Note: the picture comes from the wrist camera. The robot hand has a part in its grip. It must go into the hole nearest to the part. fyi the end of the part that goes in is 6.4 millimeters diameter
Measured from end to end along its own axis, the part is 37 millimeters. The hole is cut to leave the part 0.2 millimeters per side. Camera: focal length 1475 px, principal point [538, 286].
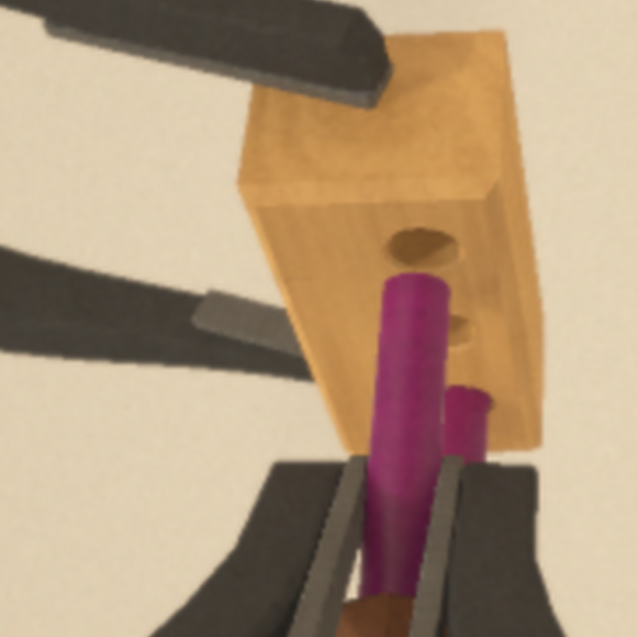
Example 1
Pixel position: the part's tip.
[416, 289]
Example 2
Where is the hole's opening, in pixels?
[423, 252]
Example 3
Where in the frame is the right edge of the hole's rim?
[459, 254]
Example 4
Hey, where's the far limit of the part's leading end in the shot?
[415, 306]
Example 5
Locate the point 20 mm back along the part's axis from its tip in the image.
[403, 488]
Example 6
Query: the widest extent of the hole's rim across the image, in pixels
73
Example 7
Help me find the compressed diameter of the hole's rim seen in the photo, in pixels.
41
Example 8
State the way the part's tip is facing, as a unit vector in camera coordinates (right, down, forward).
[0.02, -0.86, 0.50]
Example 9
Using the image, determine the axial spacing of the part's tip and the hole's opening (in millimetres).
3.5
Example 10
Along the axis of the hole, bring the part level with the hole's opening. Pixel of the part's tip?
[419, 259]
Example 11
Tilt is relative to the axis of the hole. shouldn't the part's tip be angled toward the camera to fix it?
no
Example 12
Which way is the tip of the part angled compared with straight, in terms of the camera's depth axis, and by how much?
Toward the camera, 3°
